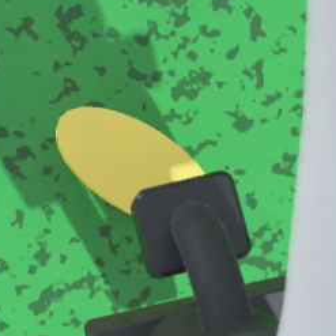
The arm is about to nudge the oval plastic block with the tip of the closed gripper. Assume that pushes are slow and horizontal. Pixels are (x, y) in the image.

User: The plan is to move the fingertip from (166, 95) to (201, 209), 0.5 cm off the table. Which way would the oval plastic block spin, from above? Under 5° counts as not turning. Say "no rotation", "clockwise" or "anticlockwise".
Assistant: clockwise

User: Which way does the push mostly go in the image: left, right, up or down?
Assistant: down
